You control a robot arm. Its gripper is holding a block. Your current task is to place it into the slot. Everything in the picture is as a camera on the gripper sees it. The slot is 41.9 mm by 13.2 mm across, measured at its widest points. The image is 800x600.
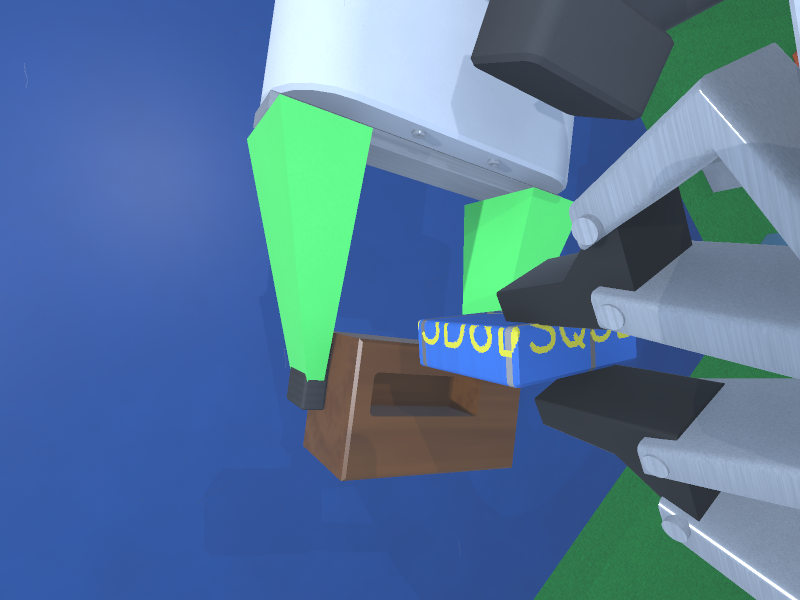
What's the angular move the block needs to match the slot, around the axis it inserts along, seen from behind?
12 degrees clockwise
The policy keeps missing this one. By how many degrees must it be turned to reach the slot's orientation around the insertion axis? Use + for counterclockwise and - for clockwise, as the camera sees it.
-12°
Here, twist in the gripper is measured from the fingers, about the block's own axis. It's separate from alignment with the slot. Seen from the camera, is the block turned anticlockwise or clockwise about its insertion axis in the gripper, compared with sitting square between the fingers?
Clockwise
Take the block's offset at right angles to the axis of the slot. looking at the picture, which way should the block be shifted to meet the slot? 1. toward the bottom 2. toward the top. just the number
1
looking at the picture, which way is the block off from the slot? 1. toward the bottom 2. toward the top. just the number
2
